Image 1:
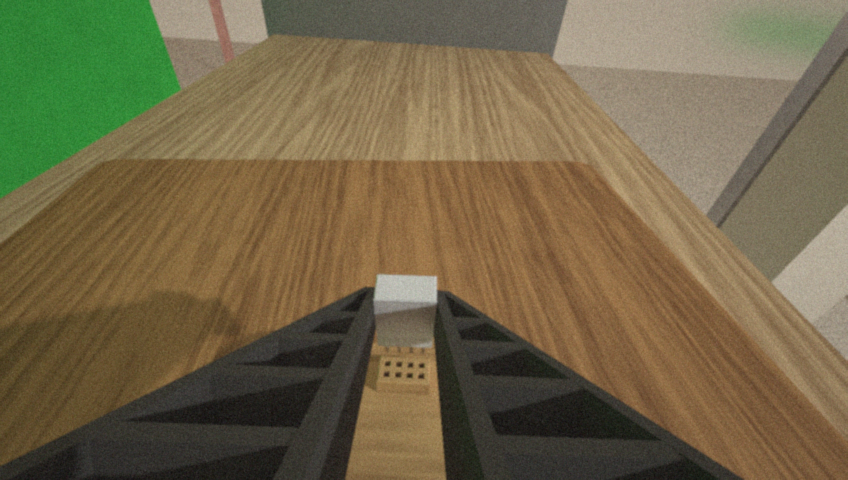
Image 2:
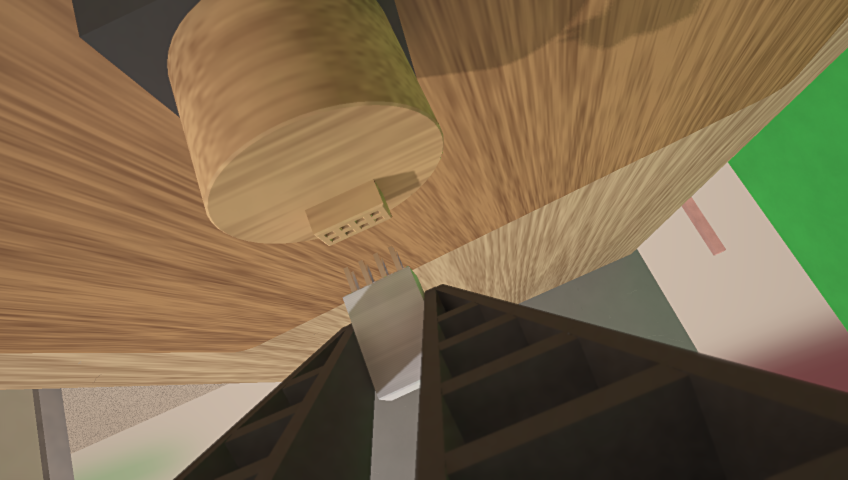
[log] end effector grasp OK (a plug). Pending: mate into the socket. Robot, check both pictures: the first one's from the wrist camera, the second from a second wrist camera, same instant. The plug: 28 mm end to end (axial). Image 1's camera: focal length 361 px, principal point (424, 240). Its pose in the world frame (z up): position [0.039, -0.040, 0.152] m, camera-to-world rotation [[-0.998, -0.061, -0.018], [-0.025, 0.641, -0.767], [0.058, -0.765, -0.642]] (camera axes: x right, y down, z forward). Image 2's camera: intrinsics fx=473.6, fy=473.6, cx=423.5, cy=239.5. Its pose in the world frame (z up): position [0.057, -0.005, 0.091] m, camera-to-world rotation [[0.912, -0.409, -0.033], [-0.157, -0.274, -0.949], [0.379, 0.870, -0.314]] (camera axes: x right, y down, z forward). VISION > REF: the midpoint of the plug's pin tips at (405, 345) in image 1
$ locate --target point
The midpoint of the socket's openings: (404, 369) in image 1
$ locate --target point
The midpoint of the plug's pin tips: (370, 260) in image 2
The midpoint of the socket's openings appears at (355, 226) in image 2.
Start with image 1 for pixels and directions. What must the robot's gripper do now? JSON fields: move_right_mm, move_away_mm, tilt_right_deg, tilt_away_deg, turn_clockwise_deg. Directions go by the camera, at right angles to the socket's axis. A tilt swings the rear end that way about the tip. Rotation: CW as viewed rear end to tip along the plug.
{"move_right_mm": -0.1, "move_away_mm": -3.5, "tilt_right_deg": 1, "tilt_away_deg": 4, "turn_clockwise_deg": 1}
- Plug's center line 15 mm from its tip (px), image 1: (405, 317)
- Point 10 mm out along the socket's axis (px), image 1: (404, 350)
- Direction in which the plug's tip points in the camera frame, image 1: [-0.04, 0.71, 0.70]
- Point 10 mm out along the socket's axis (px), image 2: (371, 268)
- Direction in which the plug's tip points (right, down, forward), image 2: [-0.38, -0.84, 0.39]
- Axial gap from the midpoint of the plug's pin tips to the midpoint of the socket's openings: 7.2 mm
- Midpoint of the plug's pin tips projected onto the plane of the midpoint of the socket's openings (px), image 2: (359, 231)
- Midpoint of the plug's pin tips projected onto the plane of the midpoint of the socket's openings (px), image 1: (404, 359)
